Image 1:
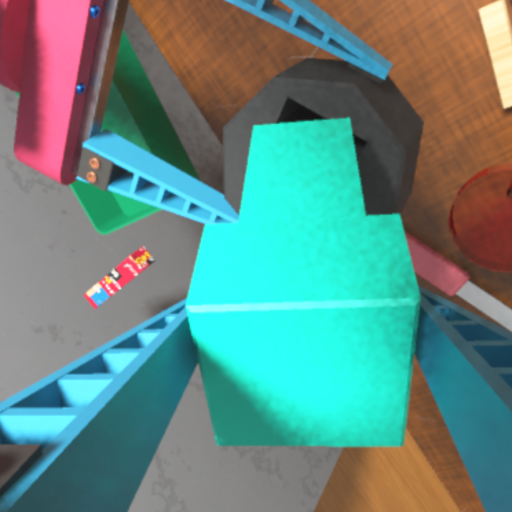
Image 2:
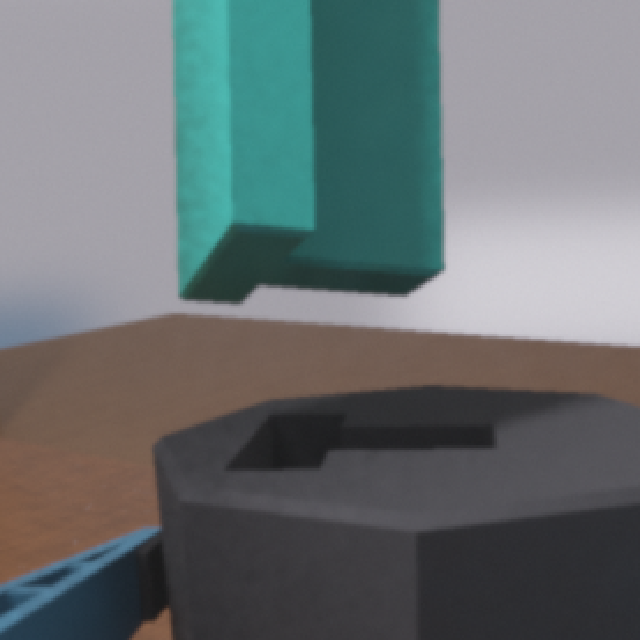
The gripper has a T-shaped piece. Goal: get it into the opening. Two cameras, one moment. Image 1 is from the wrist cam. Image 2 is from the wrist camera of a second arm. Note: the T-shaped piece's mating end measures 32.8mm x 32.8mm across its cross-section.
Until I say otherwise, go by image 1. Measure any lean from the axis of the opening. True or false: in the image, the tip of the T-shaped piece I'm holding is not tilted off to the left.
False

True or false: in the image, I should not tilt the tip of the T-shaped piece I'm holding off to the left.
True

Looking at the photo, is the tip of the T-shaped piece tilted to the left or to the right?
To the left.

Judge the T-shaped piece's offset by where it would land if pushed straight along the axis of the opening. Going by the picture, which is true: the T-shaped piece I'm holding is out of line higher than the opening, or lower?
higher

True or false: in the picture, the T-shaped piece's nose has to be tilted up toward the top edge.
False

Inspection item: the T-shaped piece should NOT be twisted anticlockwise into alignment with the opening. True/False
True

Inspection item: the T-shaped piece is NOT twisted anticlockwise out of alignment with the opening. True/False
False

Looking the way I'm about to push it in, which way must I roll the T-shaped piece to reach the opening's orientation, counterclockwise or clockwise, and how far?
Clockwise, 27°.

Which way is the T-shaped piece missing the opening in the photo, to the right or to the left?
It's missing it to the right.
